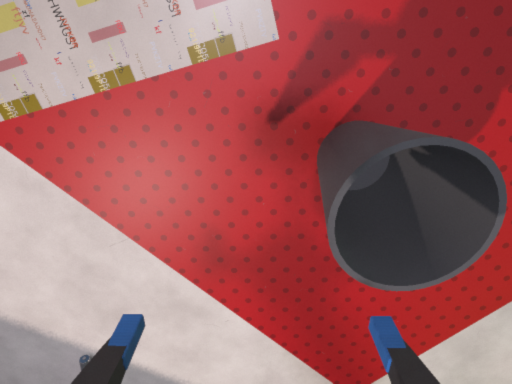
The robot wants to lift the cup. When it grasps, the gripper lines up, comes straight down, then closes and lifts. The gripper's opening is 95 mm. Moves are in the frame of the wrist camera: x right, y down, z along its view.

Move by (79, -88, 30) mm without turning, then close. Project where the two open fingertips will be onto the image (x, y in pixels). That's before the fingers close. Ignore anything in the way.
(317, 127) and (500, 128)

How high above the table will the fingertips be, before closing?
74 mm

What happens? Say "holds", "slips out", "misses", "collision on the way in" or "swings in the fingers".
slips out
